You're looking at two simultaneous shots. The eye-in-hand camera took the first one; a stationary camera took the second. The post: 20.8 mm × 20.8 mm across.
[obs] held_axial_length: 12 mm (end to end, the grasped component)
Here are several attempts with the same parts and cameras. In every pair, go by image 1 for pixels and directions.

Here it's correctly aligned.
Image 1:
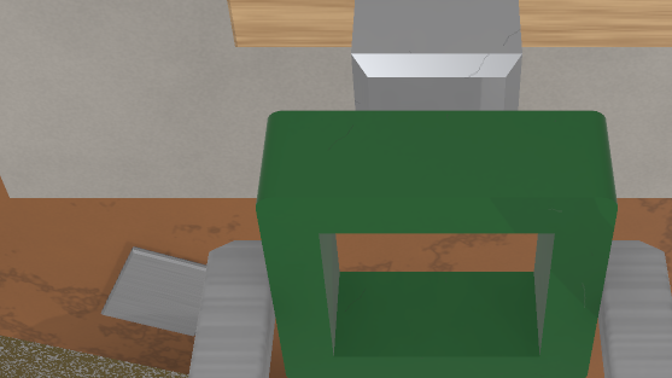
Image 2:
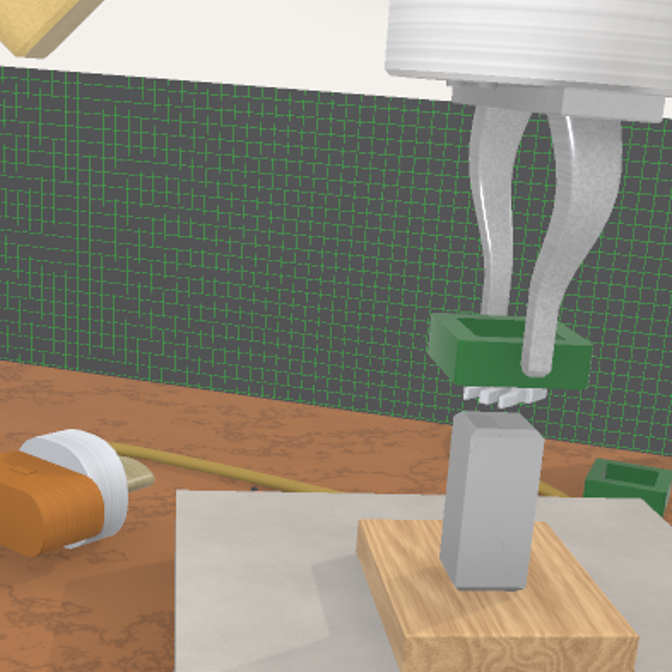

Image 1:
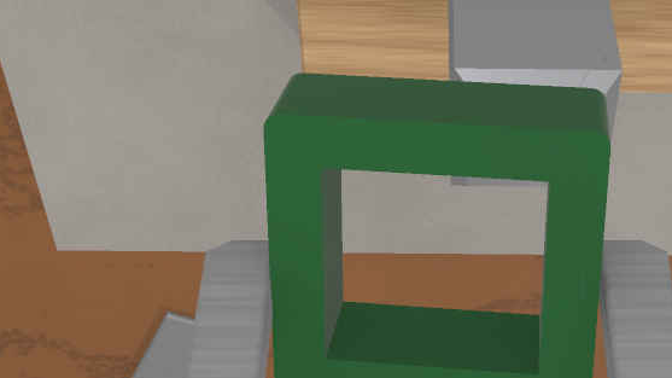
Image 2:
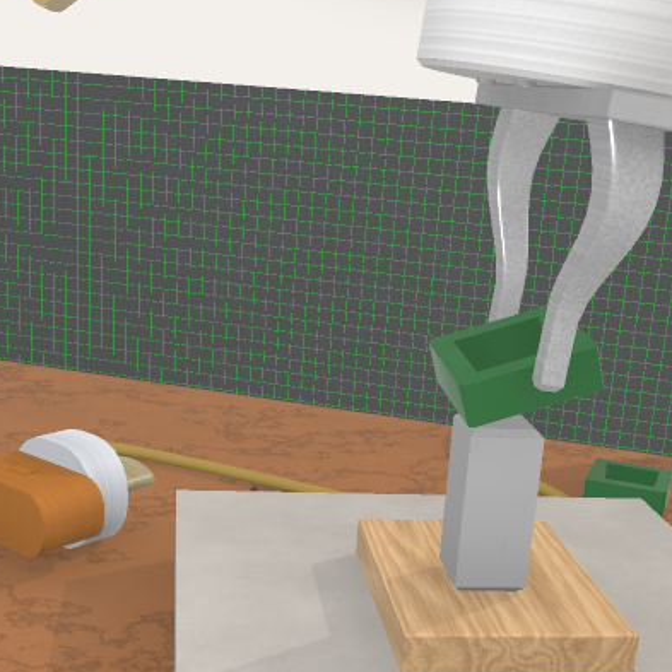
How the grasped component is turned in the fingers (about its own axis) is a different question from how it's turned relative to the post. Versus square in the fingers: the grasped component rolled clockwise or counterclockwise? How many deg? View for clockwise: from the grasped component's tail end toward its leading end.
Clockwise, 1 deg

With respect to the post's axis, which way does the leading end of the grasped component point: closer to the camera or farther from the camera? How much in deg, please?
Farther, 19 deg

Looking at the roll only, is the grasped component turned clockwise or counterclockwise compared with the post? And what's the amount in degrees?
Counterclockwise, 1 deg

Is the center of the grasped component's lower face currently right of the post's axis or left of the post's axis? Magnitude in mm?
Left, 11.7 mm
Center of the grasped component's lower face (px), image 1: (442, 221)
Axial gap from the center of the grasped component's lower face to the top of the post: 13.5 mm
